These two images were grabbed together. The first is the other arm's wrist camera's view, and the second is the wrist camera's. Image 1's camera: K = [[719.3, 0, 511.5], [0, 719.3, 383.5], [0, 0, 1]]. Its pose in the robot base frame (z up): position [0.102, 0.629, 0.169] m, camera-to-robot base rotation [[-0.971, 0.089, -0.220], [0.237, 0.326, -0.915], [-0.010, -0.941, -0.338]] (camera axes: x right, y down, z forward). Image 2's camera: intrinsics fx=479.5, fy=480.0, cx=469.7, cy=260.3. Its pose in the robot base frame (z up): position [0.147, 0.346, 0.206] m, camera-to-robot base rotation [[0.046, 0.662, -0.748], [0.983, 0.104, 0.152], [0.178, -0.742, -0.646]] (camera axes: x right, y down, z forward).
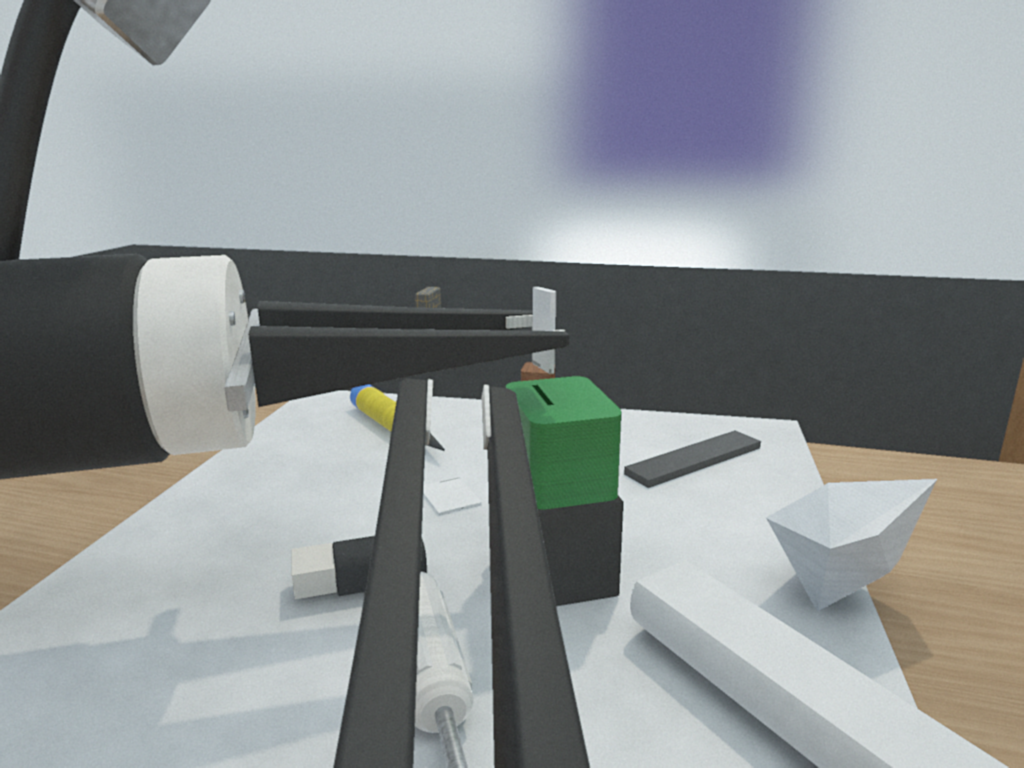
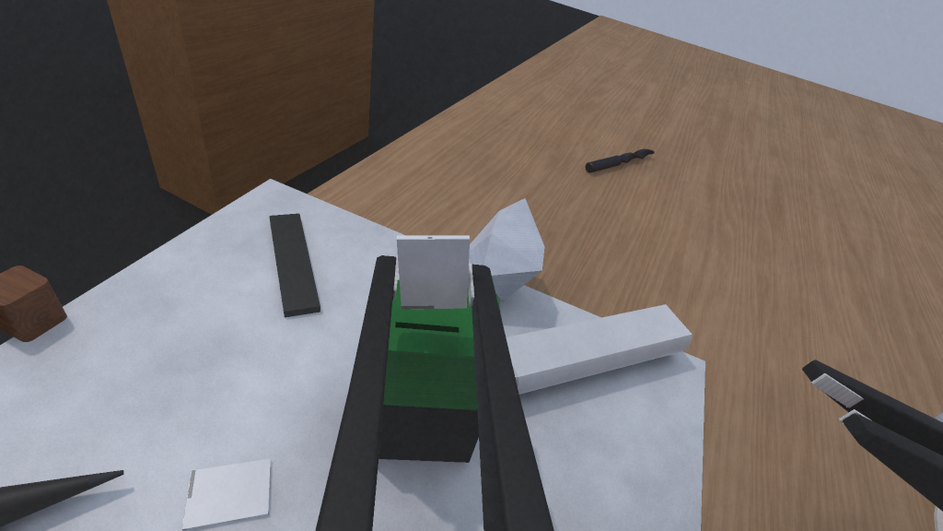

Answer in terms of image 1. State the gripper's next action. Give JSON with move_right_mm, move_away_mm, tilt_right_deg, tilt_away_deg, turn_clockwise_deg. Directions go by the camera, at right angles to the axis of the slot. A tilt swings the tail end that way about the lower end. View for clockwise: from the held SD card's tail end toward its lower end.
{"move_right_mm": 0.0, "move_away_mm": 1.1, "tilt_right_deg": -1, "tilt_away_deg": -8, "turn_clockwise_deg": 1}
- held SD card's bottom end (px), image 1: (542, 368)
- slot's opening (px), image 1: (542, 394)
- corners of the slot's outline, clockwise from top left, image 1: (531, 385), (537, 384), (554, 404), (547, 405)
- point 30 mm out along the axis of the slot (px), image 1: (542, 324)
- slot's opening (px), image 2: (427, 327)
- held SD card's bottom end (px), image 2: (434, 307)
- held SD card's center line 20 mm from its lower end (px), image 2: (433, 265)
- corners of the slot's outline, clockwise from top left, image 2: (395, 321), (458, 327), (459, 332), (395, 327)
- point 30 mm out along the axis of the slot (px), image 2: (437, 270)
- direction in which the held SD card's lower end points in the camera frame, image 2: [-0.04, 0.78, 0.62]
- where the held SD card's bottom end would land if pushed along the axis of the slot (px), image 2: (430, 328)
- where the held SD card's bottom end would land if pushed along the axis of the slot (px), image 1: (542, 395)
